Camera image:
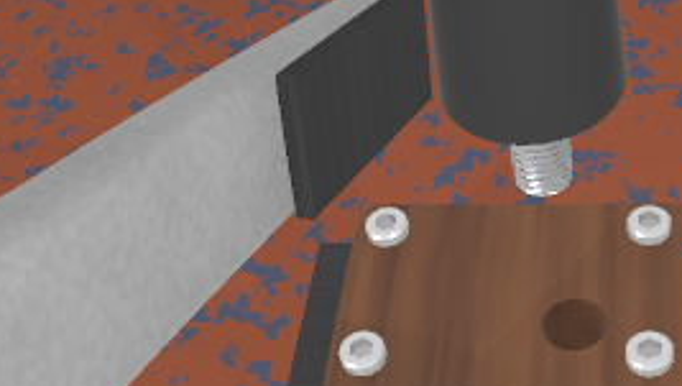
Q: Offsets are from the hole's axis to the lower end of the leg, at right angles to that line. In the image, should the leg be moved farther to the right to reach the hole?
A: Yes

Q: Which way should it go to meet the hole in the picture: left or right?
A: Right

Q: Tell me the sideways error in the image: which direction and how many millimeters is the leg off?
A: Left, 1.6 mm

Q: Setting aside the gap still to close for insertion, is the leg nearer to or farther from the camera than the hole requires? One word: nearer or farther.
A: farther

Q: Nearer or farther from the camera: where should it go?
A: nearer
